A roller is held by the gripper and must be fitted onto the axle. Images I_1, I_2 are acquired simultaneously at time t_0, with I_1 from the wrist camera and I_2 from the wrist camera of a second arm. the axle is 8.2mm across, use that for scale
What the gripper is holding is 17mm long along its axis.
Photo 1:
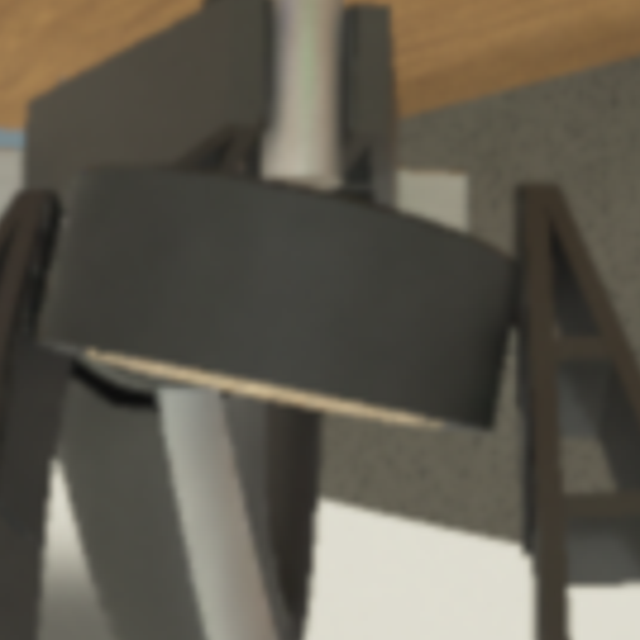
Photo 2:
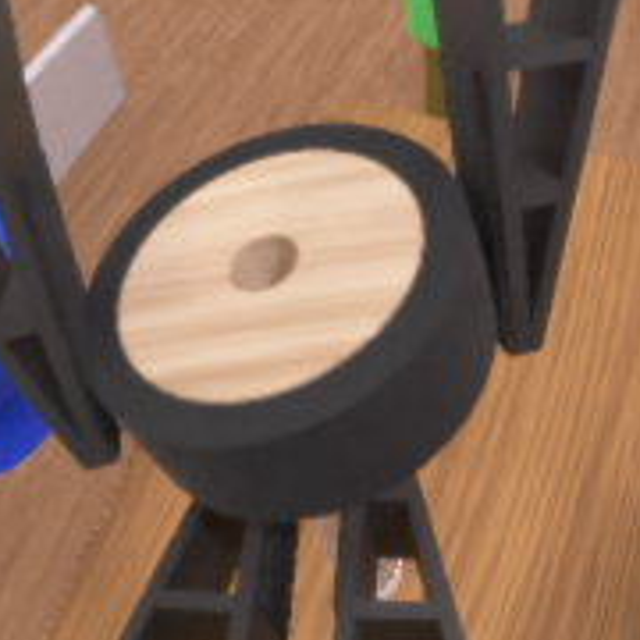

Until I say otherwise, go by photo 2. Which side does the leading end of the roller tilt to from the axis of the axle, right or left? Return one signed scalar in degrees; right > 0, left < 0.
11
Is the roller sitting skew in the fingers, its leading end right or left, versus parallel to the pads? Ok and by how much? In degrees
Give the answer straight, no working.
right, 11 degrees
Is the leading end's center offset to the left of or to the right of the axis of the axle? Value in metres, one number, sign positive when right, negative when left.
-0.0005
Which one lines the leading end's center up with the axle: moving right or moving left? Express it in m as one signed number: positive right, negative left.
0.0005
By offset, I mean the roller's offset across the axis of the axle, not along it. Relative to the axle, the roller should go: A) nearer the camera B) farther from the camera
B
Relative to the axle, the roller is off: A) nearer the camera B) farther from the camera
A
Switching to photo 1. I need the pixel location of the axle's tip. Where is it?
(301, 182)
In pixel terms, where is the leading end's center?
(297, 227)
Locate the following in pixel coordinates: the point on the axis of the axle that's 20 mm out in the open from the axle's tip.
(299, 375)
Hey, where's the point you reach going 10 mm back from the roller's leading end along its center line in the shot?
(277, 321)
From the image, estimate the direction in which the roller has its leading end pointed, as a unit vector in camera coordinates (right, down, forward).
[0.16, -0.96, 0.22]
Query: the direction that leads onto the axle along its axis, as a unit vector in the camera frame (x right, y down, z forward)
[-0.02, -0.98, 0.17]
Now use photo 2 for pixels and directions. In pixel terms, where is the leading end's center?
(312, 353)
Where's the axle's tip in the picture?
(319, 366)
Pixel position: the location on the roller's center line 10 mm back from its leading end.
(285, 304)
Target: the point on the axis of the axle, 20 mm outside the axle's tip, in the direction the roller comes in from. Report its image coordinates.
(297, 260)
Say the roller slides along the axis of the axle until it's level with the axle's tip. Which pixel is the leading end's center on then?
(317, 375)
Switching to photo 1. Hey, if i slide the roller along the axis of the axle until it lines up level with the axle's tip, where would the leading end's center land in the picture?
(297, 185)
